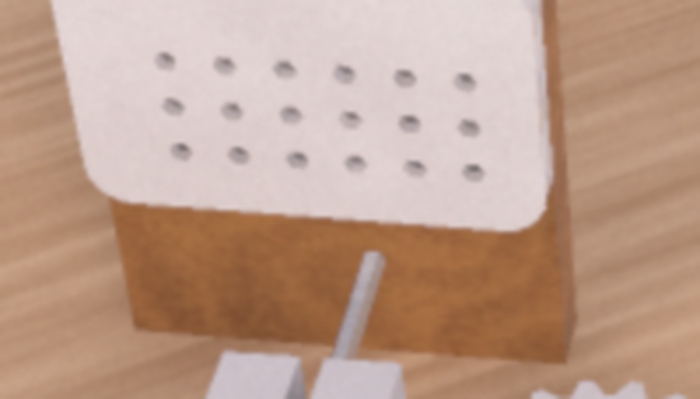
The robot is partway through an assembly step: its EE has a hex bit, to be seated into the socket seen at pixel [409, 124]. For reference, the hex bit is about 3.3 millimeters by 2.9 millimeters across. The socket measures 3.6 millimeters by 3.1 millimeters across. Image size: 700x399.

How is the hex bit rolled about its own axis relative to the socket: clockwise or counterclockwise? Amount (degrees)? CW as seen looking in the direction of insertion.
Can't tell exactly from this view: somewhere between 7° clockwise and 39° counterclockwise. A closer look or another angle would help.
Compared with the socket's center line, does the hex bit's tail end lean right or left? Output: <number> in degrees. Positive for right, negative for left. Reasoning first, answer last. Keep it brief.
Tip at (374, 258)
10 mm back along its center line: (358, 308)
If it were straight, that would be at (357, 307)
The difference has a component of 0.7 px right
At about 7.52 px/mm, that's 0.7 / 7.52 = 0.1 mm
Its tail end leans asin(0.1 / 10) = 1° that way, so its tip points left
Answer: 1
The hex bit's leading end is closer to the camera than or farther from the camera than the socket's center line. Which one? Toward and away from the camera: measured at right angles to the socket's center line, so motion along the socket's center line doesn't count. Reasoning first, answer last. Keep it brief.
Tip at (374, 258), socket at (409, 124)
Gap along the axis ≈ 23.4 mm
Pushed straight in, it lands at (409, 151)
Its miss has a component of 25.3 px farther from the camera
Scale that way ≈ 5.35 px/mm
Offset = 25.3 / 5.35 = 4.7 mm
Answer: farther
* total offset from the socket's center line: 4.9 mm
